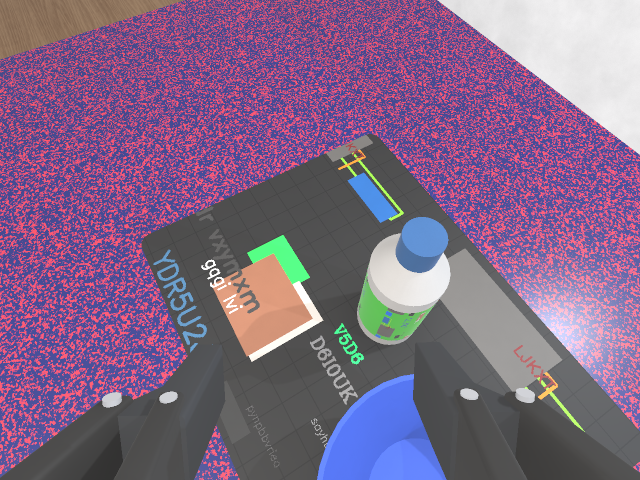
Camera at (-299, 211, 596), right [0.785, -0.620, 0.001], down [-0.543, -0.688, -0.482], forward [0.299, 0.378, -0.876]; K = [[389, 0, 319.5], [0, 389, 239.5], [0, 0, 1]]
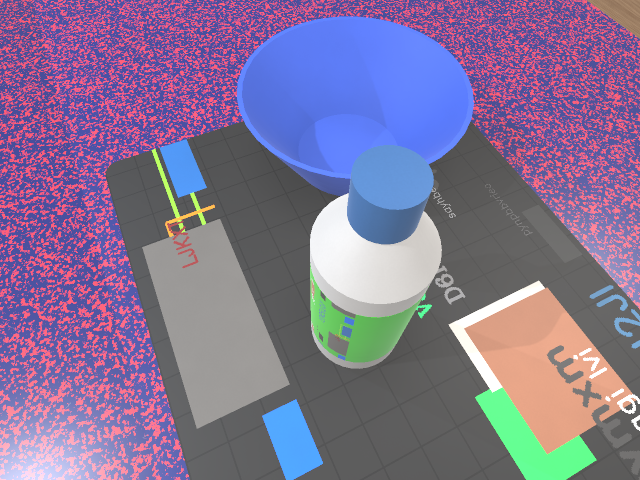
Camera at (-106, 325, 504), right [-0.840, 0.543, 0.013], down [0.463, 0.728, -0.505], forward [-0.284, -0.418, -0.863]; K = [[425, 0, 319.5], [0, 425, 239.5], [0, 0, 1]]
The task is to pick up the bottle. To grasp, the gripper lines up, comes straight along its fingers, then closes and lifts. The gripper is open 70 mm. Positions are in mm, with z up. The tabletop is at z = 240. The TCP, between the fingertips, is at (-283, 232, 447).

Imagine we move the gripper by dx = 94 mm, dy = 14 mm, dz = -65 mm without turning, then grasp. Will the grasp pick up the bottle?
No.

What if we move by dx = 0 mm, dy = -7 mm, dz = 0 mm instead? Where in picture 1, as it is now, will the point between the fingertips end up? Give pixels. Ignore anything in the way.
(330, 388)

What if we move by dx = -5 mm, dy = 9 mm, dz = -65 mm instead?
(301, 388)

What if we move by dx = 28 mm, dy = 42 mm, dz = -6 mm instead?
(310, 257)
